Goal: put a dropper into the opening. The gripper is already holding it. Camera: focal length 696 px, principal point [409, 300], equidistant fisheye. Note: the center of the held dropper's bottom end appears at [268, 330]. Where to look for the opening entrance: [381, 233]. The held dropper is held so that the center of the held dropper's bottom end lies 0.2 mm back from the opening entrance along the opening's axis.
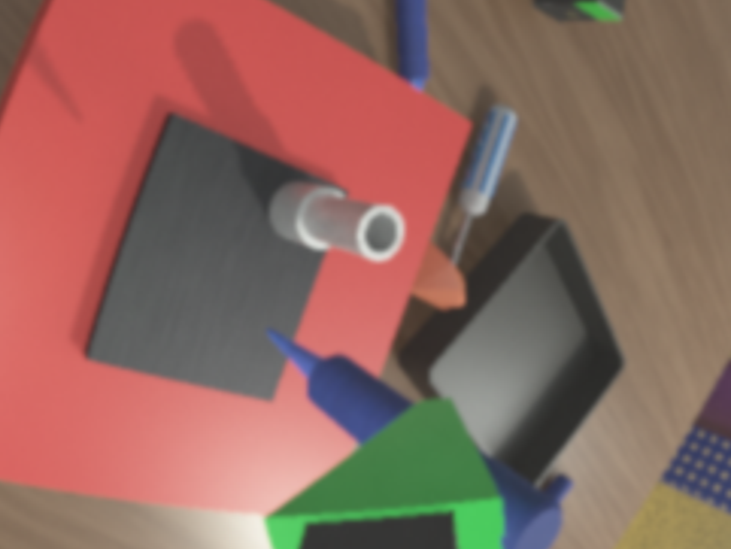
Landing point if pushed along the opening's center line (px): [268, 330]
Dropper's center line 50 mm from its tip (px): [382, 420]
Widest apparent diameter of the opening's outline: 41 px
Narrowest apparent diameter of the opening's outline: 33 px
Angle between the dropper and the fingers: 40°
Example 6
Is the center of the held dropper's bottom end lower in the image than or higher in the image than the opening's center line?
Lower
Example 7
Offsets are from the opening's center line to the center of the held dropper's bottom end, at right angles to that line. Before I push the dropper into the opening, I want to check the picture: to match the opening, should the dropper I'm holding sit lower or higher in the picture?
higher
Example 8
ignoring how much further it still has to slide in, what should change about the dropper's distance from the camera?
make it farther
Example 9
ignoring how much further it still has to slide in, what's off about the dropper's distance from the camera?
it's too close
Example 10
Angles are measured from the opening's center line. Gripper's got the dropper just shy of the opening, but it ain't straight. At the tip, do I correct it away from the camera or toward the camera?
Away
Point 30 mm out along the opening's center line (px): [453, 252]
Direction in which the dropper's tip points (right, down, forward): [-0.61, -0.33, 0.72]
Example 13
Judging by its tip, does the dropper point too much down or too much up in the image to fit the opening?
up
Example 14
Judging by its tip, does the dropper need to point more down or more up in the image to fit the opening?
down
